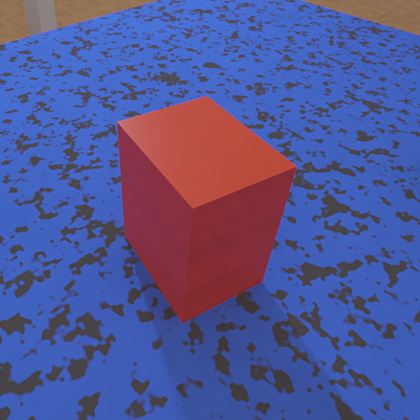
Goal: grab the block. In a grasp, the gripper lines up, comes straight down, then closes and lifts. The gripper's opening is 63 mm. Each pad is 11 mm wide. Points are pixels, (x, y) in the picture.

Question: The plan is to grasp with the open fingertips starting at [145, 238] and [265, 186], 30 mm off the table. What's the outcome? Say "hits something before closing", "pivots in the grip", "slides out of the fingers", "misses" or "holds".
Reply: holds
